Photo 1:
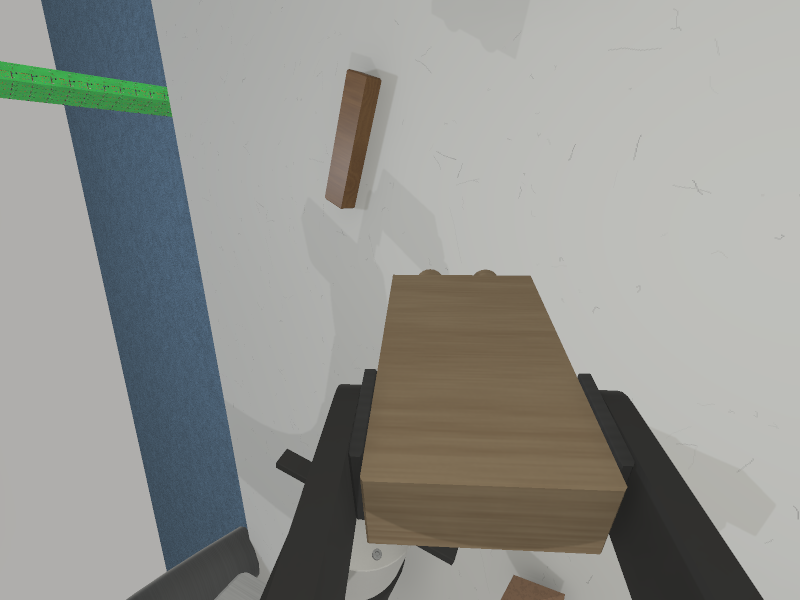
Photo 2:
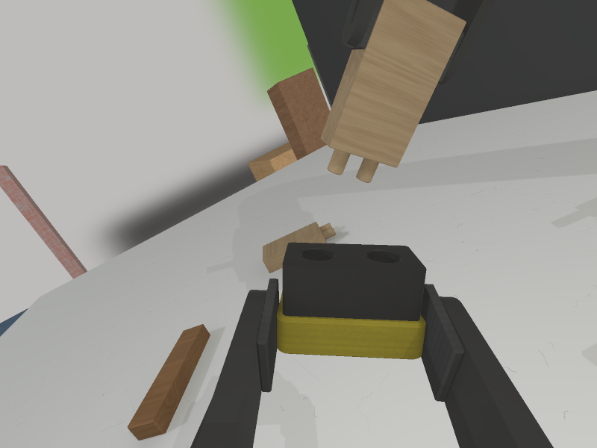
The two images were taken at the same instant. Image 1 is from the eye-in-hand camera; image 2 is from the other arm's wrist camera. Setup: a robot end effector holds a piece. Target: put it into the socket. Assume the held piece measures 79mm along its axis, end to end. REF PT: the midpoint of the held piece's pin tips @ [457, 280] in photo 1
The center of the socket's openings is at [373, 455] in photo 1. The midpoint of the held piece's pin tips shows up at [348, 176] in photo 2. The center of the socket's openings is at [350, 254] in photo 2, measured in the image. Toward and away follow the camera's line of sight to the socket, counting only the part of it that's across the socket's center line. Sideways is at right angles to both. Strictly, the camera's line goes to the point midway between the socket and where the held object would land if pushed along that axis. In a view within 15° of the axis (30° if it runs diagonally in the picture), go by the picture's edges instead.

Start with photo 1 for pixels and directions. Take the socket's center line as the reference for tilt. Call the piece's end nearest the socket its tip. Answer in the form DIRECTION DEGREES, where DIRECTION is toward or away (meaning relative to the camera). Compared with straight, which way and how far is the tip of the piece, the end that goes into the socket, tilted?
toward 4
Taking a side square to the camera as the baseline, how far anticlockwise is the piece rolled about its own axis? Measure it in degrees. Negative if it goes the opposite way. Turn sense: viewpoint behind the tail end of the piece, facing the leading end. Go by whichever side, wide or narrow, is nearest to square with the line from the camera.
-9
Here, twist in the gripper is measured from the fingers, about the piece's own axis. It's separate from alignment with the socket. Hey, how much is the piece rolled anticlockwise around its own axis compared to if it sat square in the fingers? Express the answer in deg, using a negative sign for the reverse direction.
0
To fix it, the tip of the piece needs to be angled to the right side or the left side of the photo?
It needs to be angled to the right side.
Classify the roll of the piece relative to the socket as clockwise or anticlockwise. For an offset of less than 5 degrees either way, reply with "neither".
Anticlockwise
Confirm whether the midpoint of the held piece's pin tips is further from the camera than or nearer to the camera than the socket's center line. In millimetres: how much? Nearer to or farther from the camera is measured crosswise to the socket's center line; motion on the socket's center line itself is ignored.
88 mm nearer
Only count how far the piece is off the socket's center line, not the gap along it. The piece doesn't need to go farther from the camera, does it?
Yes, it does.
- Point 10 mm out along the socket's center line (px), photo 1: [363, 471]
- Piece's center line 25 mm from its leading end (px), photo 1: [462, 324]
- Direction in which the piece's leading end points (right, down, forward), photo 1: [0.06, -0.51, 0.86]
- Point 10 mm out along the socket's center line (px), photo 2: [352, 217]
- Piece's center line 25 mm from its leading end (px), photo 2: [368, 129]
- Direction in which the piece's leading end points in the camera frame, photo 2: [-0.32, 0.86, 0.40]
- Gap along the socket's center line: 10 mm
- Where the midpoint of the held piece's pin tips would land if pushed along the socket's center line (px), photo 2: [347, 194]
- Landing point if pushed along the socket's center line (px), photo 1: [462, 273]
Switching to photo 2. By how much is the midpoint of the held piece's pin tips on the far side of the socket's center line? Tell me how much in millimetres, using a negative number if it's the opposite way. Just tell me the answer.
89
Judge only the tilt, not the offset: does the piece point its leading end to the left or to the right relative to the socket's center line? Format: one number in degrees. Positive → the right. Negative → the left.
-19
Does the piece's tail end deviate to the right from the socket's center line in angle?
Yes
